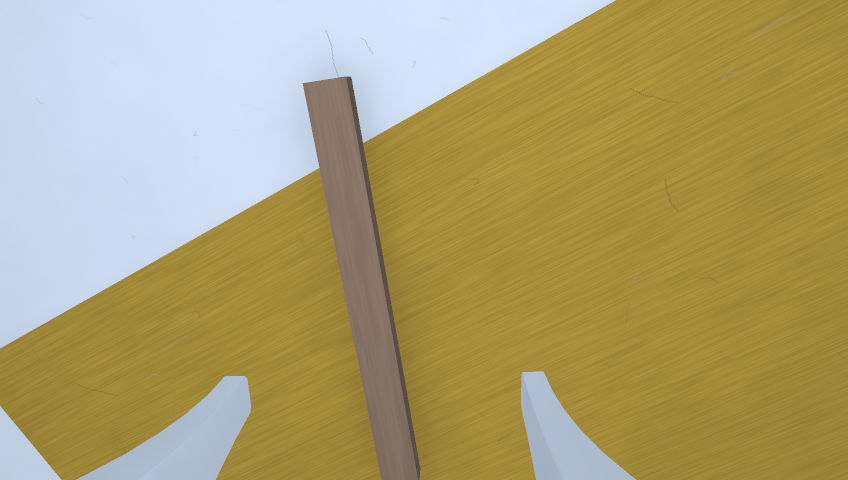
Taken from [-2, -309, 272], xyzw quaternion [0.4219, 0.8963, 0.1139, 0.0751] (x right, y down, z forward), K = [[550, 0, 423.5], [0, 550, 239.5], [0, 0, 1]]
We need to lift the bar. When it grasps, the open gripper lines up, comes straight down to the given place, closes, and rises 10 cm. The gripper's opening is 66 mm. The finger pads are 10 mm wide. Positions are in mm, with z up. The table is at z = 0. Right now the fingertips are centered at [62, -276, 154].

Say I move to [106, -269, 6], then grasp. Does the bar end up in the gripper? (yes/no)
yes
